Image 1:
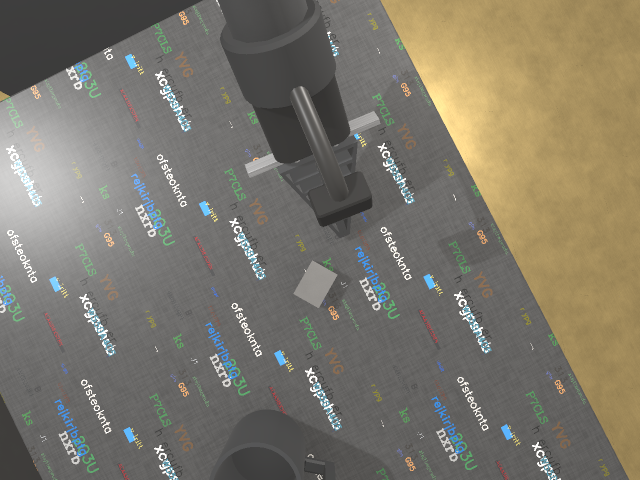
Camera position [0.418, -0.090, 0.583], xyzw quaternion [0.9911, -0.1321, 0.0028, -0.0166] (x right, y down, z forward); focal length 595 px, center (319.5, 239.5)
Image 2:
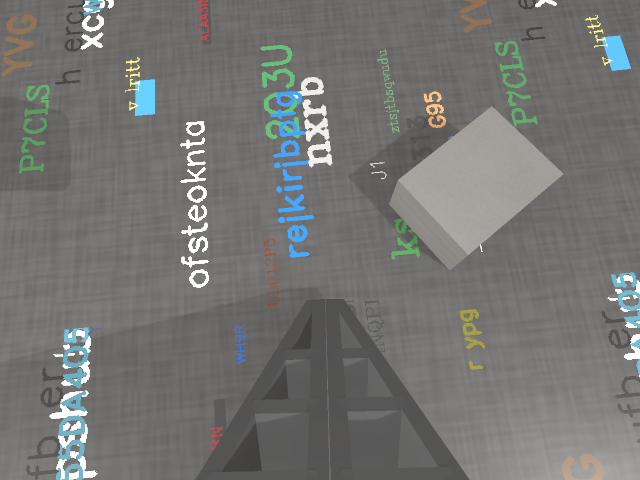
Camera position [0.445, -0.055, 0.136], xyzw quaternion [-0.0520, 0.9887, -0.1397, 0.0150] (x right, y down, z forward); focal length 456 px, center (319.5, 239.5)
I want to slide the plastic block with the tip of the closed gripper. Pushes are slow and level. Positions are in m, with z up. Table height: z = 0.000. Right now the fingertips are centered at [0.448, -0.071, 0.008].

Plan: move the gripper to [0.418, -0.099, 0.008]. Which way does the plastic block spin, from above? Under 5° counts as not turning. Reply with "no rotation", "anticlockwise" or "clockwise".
no rotation
